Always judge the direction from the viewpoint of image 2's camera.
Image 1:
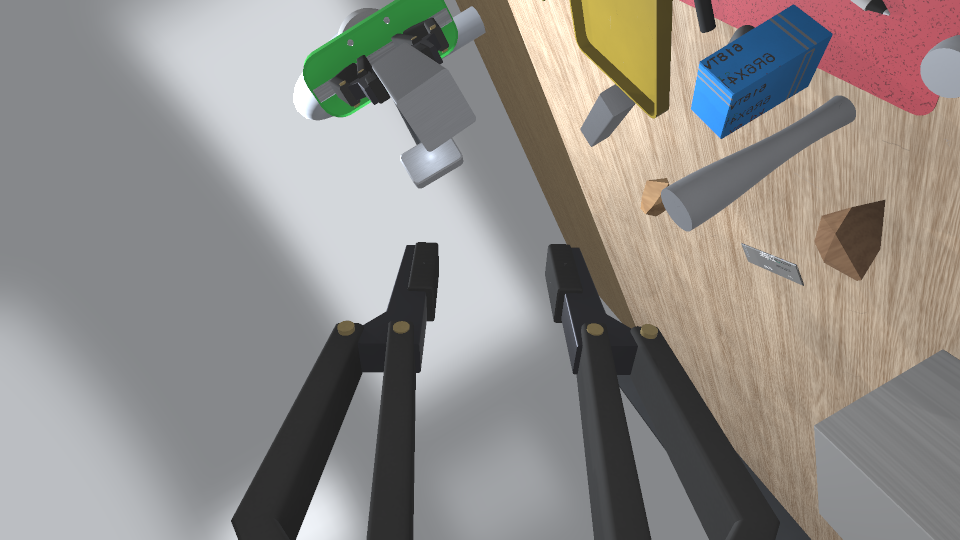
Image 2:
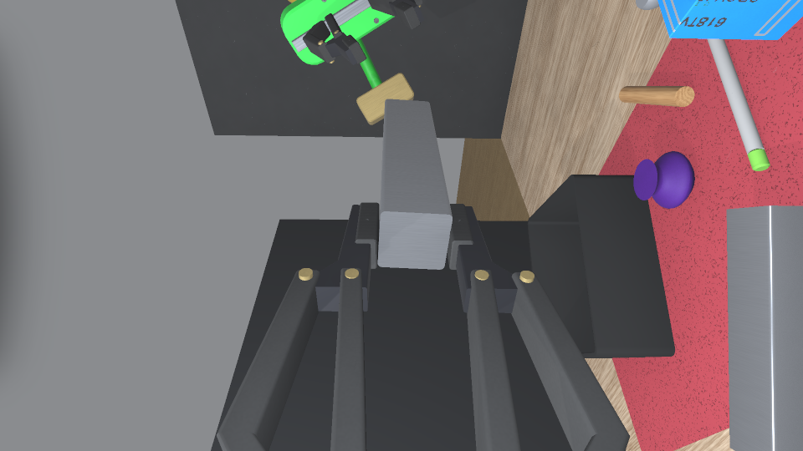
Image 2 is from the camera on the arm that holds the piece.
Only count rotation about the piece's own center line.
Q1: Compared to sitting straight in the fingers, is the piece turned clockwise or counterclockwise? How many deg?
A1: 3 degrees clockwise
